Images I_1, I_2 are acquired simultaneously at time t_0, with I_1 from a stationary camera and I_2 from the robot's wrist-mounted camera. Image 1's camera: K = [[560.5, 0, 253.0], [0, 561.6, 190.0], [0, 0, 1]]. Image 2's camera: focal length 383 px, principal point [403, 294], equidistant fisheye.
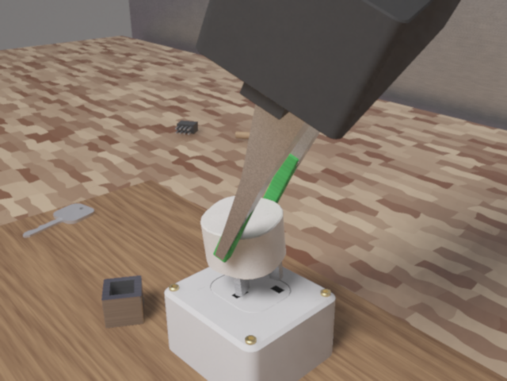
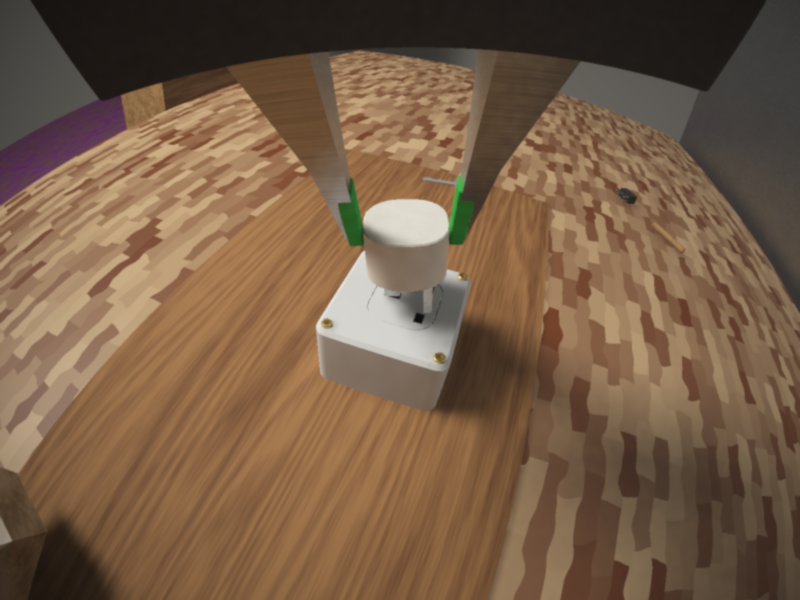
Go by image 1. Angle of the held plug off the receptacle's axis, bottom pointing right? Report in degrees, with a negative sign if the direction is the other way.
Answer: +5
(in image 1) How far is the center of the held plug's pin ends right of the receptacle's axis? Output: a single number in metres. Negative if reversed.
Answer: -0.0002
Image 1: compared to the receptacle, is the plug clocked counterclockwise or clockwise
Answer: counterclockwise
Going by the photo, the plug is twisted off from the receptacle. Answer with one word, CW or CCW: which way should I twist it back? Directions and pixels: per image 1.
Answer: CW
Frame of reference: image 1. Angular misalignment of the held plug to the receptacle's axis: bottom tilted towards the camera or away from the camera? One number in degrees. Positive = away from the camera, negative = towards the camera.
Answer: +6
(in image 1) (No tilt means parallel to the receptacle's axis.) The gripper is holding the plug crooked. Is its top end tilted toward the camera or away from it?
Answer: toward
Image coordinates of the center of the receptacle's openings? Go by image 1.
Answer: [250, 288]
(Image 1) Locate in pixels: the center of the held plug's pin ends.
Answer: [249, 283]
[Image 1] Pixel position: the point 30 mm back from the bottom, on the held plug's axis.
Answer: [244, 237]
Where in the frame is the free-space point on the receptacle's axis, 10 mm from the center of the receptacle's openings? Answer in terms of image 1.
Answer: [250, 272]
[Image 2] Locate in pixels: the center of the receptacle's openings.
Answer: [406, 298]
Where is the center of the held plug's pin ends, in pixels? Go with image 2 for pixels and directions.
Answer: [407, 293]
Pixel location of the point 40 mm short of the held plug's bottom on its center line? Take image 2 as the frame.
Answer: [406, 226]
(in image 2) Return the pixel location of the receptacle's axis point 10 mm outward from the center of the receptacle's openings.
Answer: [409, 283]
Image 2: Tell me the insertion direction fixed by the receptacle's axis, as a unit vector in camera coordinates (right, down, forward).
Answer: [-0.11, 0.72, 0.68]
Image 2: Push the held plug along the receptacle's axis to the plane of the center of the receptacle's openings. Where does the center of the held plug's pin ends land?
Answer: [406, 298]
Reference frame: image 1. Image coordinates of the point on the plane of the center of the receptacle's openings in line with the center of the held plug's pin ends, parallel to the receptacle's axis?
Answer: [249, 288]
